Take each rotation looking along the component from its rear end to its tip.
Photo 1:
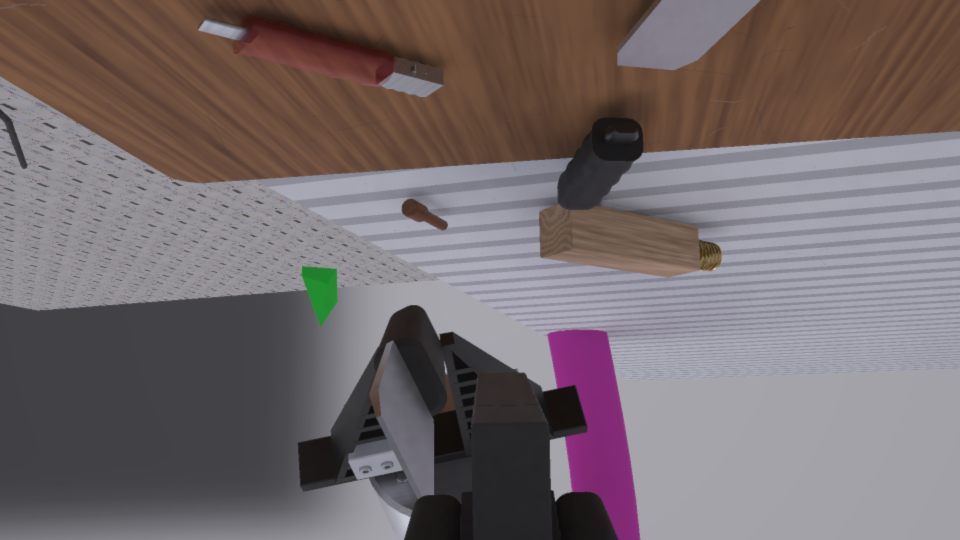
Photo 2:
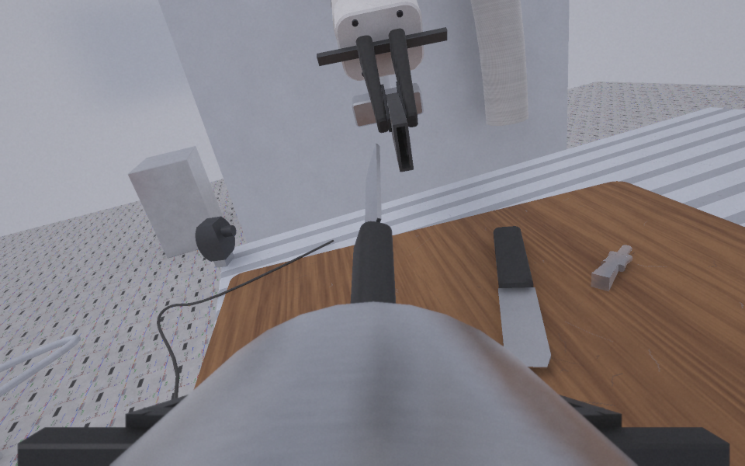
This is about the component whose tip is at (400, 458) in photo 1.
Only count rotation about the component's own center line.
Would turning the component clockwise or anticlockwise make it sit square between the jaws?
Anticlockwise
